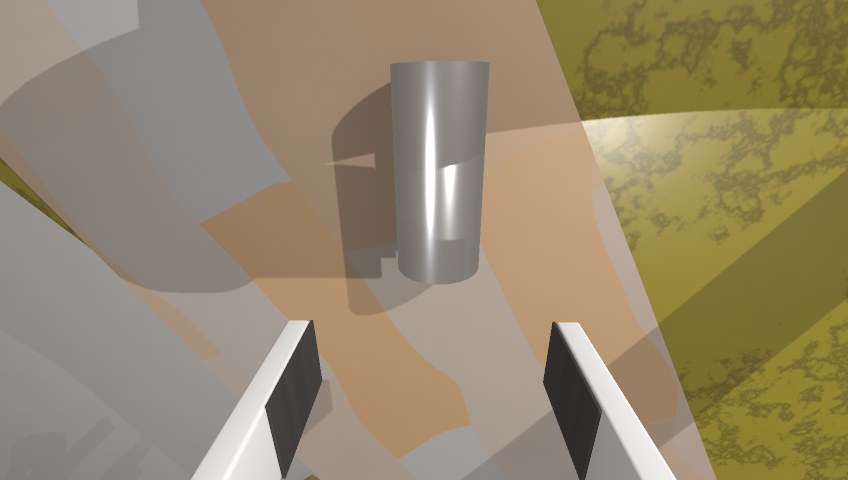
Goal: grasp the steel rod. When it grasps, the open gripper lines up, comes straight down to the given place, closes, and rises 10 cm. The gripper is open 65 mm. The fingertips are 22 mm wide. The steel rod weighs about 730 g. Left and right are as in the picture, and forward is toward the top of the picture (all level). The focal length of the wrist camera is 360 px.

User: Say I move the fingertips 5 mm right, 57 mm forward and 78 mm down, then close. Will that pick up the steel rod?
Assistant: Yes.

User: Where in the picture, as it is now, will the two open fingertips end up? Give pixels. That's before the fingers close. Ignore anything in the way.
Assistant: [368, 120] and [522, 119]

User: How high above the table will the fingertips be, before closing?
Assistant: 10 mm
